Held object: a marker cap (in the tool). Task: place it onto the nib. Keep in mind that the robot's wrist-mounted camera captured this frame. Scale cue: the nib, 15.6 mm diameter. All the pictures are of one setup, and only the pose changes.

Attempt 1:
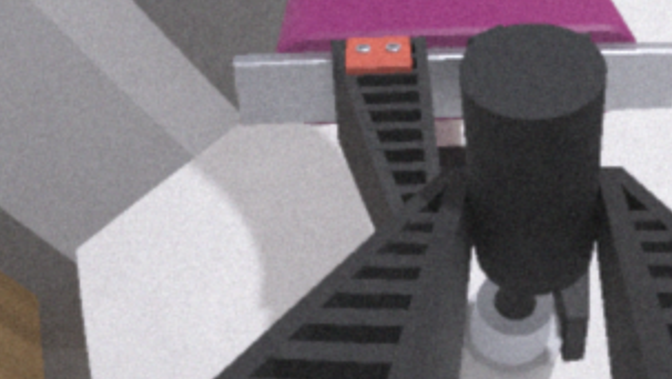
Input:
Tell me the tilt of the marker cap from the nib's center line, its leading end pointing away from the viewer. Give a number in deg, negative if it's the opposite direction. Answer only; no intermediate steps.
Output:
-5
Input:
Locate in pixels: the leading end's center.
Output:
(534, 247)
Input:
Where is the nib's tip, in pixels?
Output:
(518, 282)
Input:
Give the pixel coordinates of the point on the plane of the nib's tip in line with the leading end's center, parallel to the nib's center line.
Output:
(529, 272)

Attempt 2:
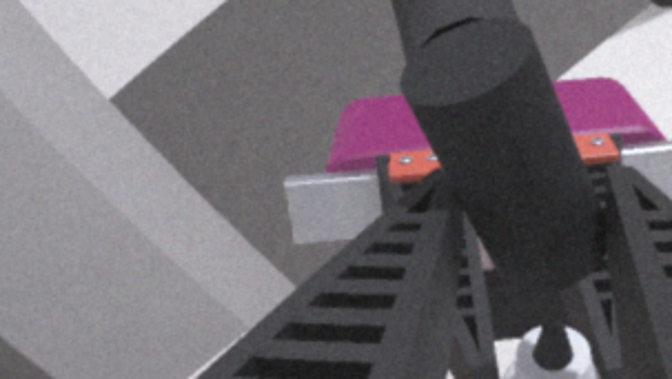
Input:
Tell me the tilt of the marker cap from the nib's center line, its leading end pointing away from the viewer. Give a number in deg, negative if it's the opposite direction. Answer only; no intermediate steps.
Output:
0
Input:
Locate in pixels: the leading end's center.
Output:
(552, 248)
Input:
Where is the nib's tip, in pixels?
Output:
(553, 330)
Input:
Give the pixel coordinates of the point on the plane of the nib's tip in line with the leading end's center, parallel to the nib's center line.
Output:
(551, 323)
